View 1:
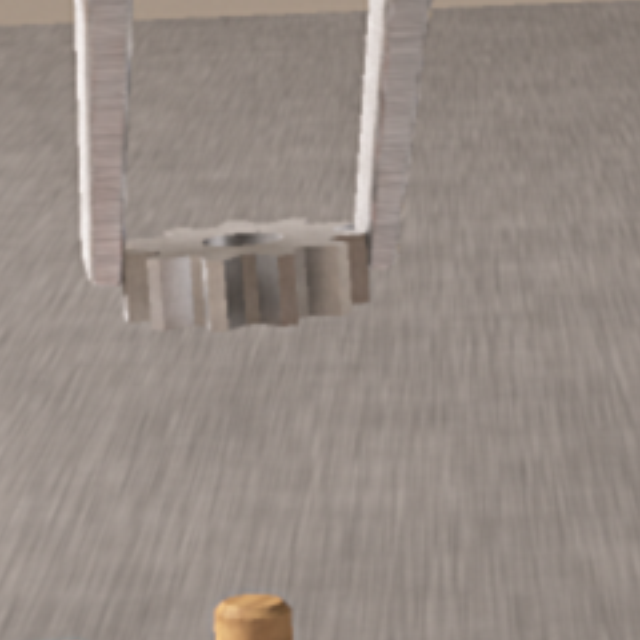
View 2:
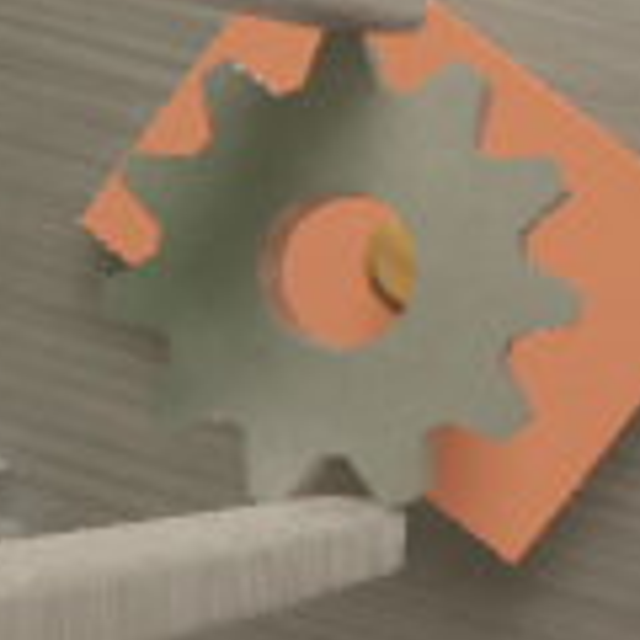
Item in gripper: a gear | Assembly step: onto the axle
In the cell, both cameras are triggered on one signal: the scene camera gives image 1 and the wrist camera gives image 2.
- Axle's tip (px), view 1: x=253, y=601
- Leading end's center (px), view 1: x=247, y=308
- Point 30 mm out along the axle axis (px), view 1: x=246, y=405
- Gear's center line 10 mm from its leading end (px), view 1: x=242, y=241
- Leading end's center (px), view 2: x=355, y=272
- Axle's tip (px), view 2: x=418, y=262
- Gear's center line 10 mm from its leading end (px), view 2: x=336, y=268
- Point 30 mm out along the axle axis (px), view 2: x=384, y=264
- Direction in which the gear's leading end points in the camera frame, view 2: [0.10, 0.03, 0.99]
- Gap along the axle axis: 44.8 mm
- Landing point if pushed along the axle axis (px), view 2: x=412, y=267
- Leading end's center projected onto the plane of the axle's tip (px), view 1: x=257, y=601
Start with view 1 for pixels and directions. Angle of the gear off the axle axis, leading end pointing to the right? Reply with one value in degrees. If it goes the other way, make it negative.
2
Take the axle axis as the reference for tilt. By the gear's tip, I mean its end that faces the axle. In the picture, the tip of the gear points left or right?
right
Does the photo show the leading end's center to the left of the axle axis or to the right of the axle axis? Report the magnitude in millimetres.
0.6 mm right
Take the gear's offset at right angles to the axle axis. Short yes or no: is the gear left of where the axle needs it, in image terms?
No
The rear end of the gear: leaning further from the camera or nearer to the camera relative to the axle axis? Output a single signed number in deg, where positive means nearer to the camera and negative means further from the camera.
1
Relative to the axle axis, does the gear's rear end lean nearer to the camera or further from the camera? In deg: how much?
1° nearer
